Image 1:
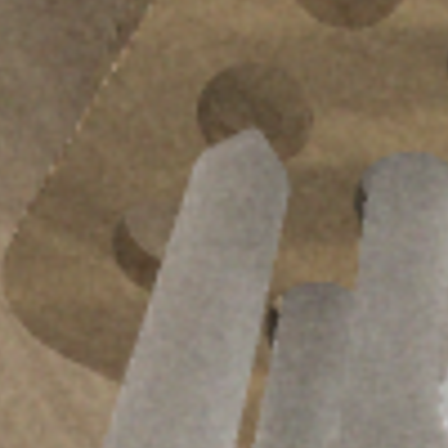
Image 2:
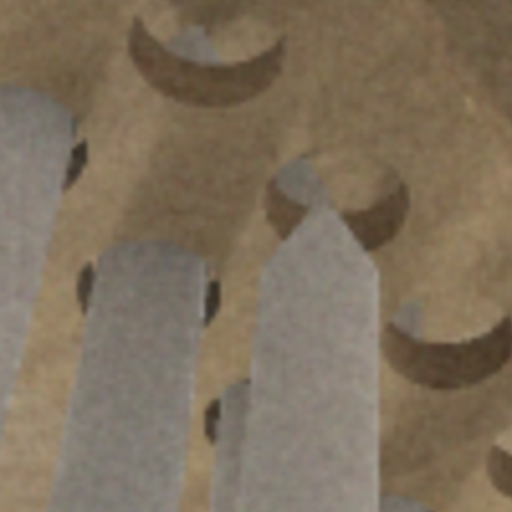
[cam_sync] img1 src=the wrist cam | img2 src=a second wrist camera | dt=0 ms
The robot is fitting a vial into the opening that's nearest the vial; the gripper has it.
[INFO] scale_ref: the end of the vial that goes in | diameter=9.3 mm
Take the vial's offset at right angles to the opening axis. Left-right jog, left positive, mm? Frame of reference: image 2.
-1.1 mm
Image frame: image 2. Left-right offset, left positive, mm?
1.1 mm
